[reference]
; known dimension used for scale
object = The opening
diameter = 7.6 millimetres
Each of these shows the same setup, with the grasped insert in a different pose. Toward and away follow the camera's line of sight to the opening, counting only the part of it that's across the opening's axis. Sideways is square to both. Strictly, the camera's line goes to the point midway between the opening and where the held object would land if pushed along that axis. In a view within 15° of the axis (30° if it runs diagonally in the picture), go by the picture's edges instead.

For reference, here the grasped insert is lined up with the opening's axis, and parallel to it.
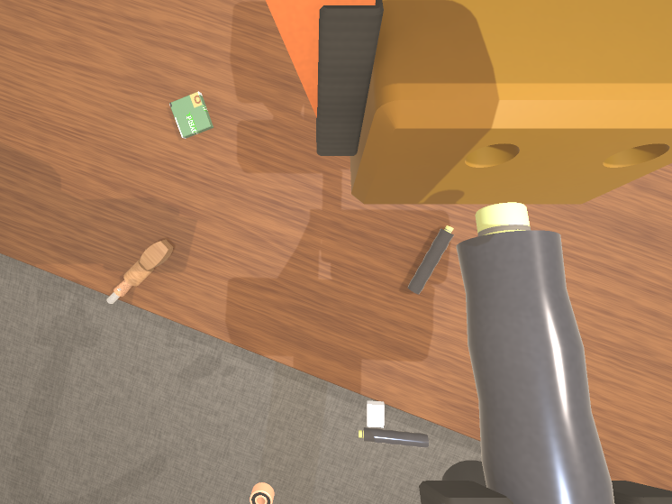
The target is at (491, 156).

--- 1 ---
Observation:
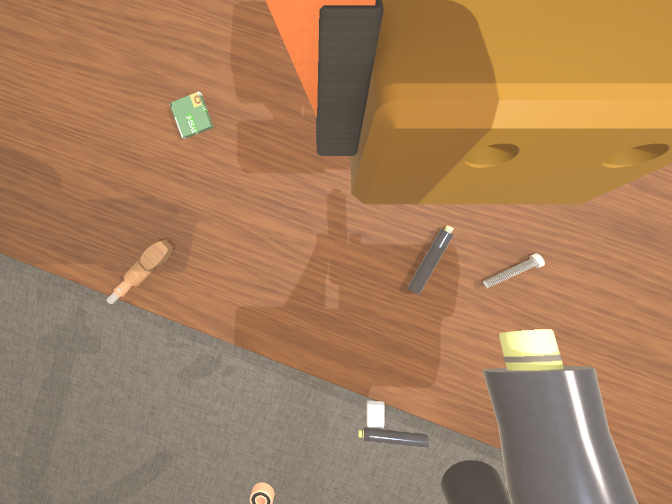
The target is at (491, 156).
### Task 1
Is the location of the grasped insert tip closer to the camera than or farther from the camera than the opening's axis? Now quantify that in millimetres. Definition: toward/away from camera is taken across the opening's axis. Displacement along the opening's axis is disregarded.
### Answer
farther, 4 mm

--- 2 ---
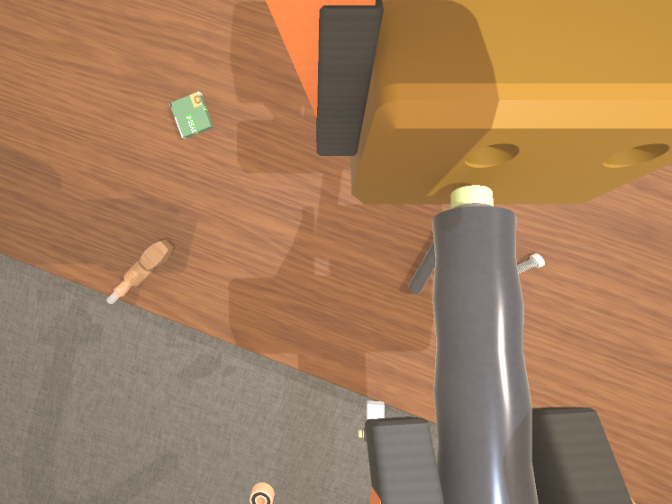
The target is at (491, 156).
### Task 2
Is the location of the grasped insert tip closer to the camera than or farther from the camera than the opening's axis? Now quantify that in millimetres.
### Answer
farther, 7 mm

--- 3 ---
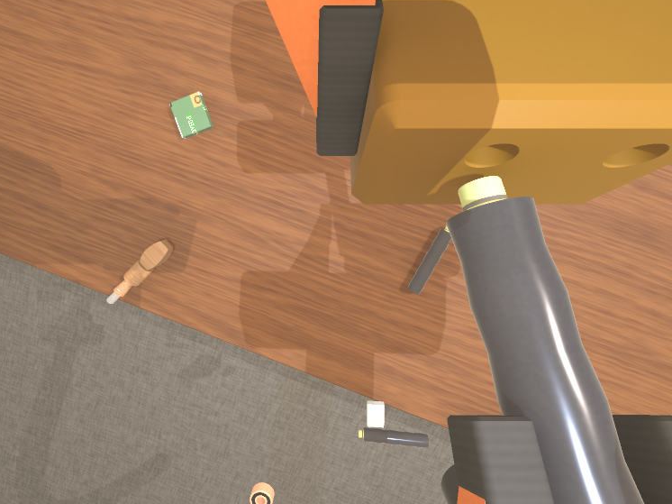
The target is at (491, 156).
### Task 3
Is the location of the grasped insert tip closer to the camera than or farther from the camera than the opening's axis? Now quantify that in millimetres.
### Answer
farther, 4 mm

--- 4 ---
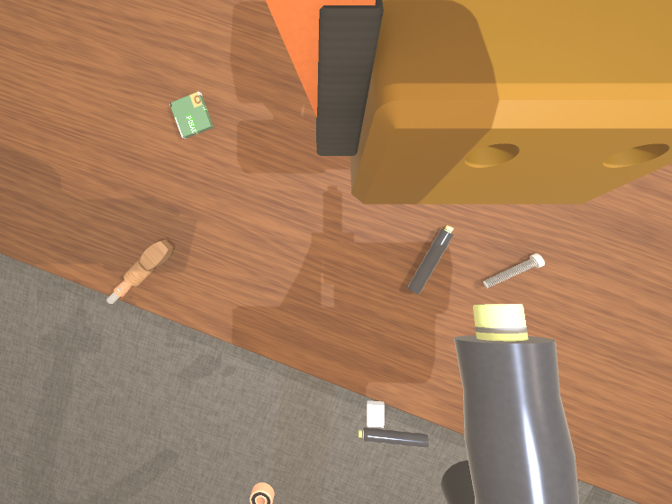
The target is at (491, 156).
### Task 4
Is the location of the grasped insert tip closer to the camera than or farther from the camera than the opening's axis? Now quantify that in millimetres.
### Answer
farther, 4 mm

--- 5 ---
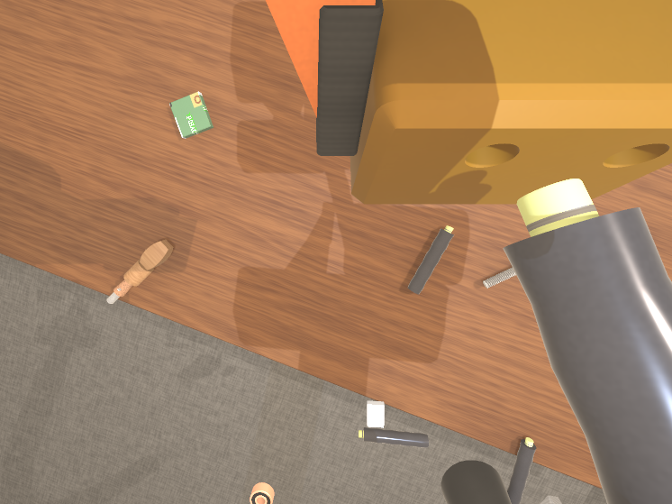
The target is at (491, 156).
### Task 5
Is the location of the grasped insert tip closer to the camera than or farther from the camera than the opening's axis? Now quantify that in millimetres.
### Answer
closer, 8 mm
